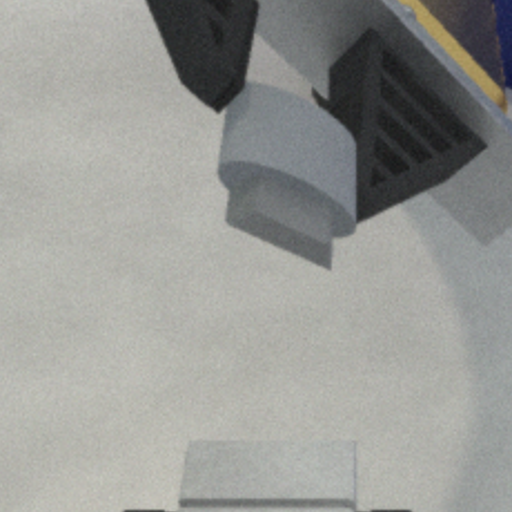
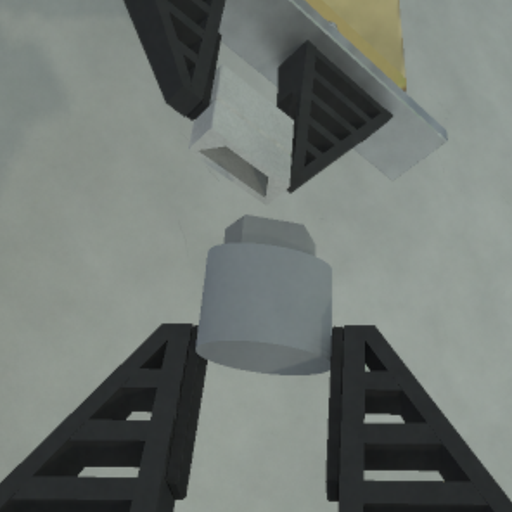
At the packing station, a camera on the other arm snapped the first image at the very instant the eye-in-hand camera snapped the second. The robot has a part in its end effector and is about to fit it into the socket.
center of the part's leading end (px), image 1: (285, 238)
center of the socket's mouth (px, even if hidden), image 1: (274, 460)
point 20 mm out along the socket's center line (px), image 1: (284, 352)
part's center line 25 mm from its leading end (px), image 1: (293, 134)
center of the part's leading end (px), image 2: (272, 226)
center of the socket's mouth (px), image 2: (240, 168)
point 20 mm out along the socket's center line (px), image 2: (231, 236)
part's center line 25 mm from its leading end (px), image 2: (266, 339)
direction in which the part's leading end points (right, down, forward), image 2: [-0.02, -0.78, 0.62]
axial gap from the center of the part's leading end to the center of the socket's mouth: 28.0 mm
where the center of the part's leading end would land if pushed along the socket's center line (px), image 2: (280, 129)
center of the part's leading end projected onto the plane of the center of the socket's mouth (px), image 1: (270, 386)

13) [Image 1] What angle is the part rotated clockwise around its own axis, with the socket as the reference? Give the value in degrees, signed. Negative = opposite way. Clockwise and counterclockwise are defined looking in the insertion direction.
-31

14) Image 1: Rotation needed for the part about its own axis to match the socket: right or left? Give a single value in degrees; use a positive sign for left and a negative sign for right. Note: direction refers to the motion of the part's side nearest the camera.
31

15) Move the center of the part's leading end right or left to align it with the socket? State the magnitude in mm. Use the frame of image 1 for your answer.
right, 1.4 mm

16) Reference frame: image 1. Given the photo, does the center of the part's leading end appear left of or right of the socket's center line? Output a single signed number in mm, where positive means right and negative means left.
-1.4

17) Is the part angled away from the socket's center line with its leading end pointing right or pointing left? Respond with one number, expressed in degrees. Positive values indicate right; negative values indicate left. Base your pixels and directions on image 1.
1

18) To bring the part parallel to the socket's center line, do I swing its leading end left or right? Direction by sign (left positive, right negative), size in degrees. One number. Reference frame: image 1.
1

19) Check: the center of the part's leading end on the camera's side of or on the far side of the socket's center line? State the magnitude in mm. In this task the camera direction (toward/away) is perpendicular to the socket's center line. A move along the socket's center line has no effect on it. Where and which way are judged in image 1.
camera's side, 13.6 mm

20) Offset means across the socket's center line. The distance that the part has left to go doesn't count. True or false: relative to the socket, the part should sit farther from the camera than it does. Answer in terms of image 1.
True
